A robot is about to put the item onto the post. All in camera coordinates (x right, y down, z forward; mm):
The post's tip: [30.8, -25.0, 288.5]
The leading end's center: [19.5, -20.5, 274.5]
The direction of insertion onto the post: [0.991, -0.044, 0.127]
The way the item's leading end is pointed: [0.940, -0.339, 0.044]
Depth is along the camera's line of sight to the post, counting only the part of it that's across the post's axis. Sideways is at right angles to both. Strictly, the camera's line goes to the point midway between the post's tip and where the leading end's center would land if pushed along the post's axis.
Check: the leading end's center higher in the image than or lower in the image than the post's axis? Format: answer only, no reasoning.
Lower

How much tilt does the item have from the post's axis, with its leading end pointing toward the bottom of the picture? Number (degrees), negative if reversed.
-17.6

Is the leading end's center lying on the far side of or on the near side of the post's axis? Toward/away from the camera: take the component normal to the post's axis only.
Near side

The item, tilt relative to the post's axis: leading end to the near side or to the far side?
Near side
